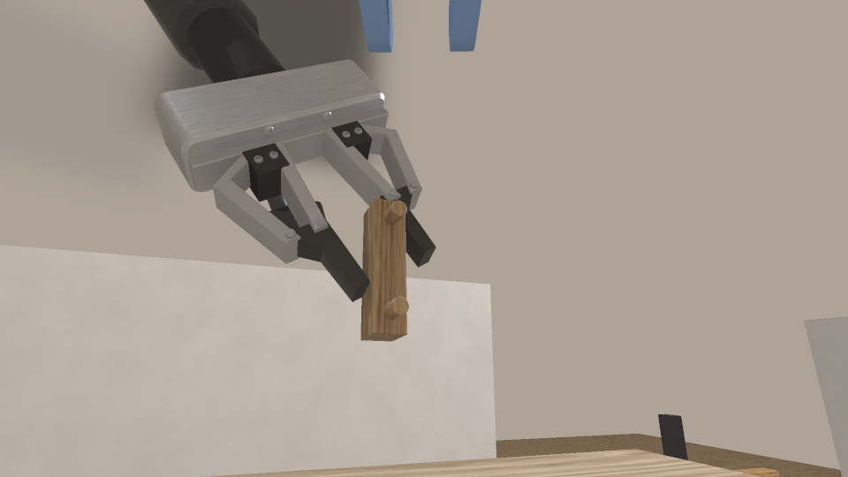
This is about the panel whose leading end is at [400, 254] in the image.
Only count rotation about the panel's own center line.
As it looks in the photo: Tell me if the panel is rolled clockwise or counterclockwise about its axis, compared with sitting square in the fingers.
Clockwise
